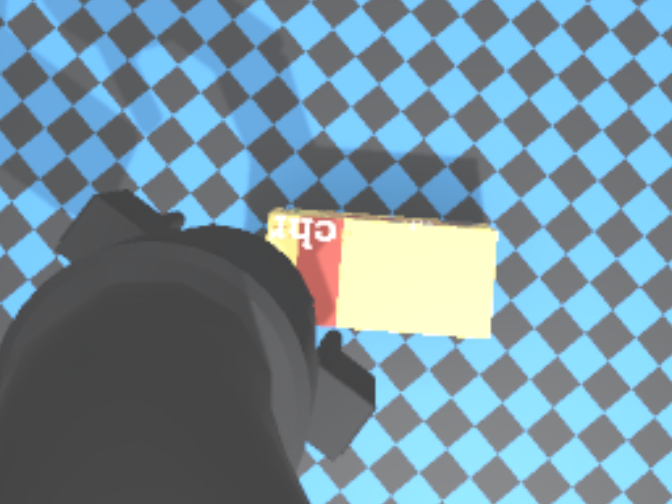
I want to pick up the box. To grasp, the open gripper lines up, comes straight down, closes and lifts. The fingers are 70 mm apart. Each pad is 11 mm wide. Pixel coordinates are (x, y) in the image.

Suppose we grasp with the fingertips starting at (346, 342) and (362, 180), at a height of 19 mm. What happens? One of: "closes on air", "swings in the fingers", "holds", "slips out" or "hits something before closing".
holds
